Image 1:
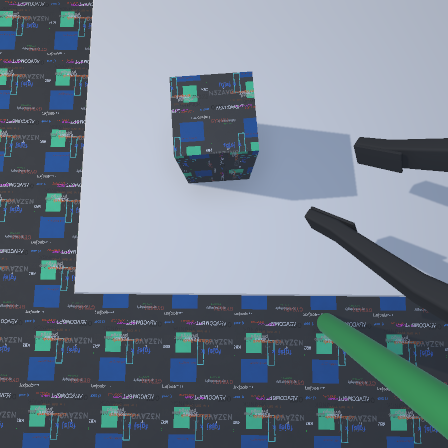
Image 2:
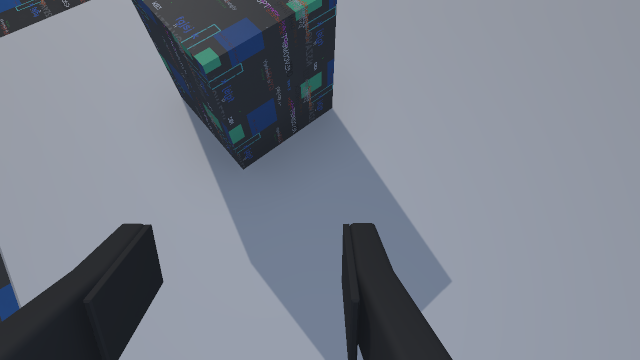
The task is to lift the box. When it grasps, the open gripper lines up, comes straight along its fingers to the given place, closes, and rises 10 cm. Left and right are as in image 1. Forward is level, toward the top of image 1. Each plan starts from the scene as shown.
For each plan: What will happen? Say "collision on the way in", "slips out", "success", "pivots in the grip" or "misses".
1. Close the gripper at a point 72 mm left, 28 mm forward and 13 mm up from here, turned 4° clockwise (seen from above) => slips out
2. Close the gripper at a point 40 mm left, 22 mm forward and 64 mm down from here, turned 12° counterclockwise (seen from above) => collision on the way in
